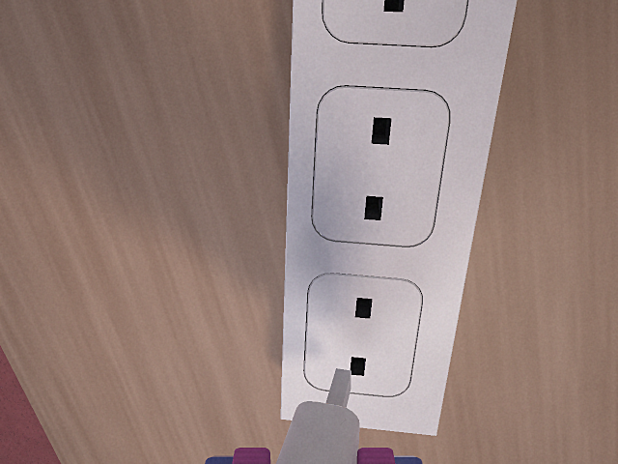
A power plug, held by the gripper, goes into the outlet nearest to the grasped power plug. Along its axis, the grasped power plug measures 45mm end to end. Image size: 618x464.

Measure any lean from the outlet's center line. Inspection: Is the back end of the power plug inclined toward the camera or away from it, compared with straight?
The back end is inclined 4.5° away from the camera.
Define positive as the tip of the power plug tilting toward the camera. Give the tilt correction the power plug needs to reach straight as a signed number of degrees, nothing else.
-4.5
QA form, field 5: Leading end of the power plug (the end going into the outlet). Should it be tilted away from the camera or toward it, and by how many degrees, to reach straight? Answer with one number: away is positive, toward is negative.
4.5°
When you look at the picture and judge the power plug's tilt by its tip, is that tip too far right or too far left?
The tip is too far right.
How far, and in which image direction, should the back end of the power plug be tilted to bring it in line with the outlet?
9.1° to the right
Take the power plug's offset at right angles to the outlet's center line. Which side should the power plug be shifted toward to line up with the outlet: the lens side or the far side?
the lens side
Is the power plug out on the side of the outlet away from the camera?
Yes
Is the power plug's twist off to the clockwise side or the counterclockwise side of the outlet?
counterclockwise
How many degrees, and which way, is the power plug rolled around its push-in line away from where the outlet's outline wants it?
2.7° counterclockwise.
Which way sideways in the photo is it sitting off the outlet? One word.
left
